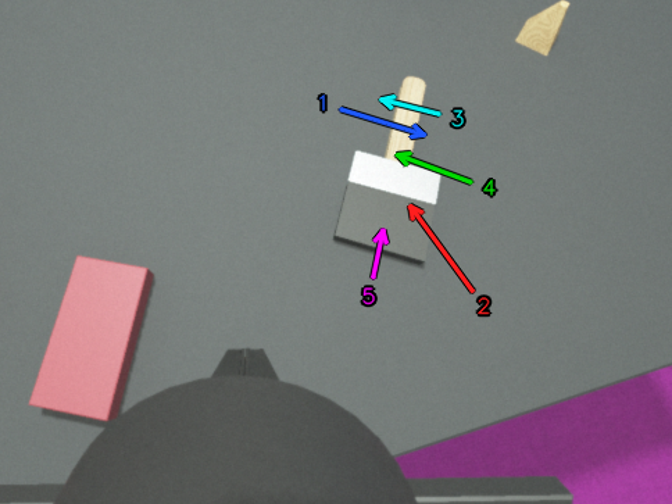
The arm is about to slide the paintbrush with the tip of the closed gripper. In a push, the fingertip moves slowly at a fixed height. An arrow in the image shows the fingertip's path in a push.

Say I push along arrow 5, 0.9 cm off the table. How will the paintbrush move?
It slides along with almost no turn.

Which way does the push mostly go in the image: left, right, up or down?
up
